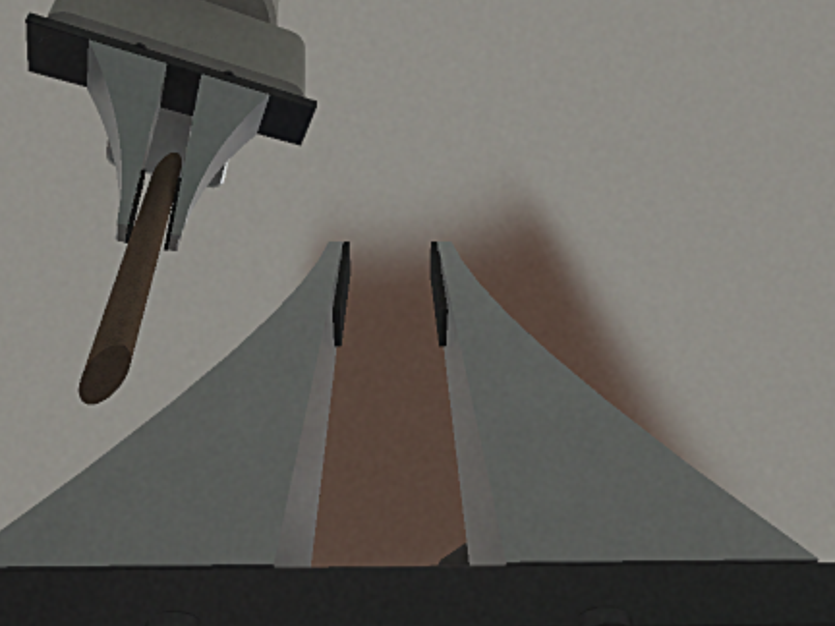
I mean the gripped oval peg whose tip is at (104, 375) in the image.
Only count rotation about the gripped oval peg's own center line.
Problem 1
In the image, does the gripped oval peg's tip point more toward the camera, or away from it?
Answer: Toward
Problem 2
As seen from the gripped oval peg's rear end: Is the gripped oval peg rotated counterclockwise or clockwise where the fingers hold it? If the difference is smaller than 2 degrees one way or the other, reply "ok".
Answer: Counterclockwise
